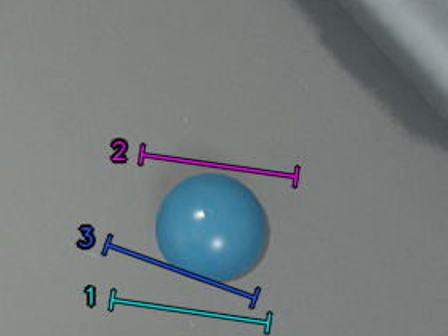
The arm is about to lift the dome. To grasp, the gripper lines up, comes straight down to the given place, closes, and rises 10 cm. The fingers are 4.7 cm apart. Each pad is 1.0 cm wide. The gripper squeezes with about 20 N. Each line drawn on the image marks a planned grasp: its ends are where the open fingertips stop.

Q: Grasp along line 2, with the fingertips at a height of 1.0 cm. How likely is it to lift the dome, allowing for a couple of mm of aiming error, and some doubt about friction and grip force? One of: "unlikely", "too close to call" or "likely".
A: unlikely
